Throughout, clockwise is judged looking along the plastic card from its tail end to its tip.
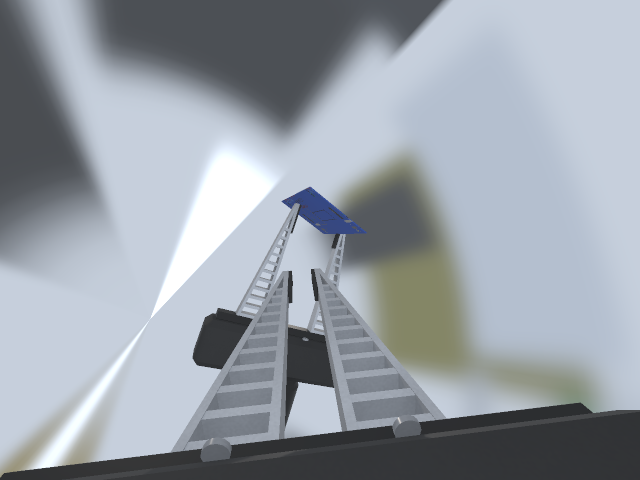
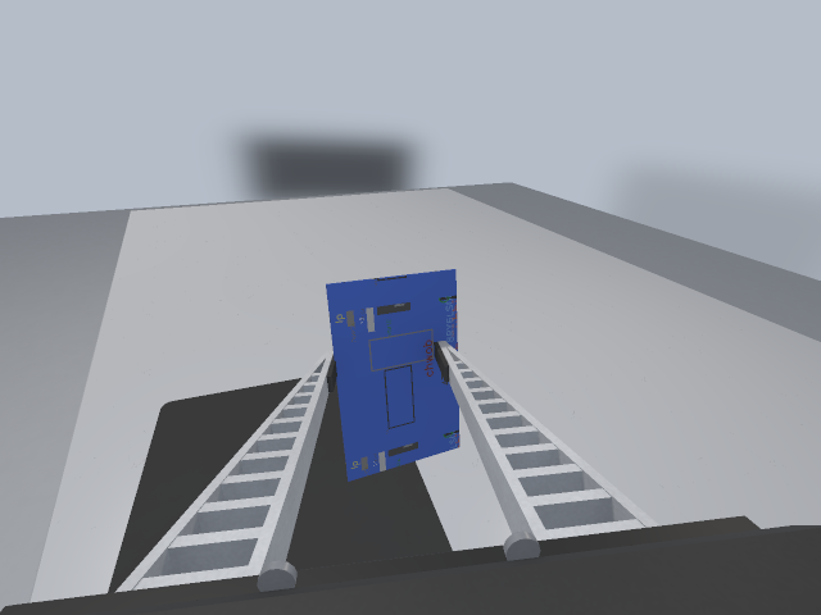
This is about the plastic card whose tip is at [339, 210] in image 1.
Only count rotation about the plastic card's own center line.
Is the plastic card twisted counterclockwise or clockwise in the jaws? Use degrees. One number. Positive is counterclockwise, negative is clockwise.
17
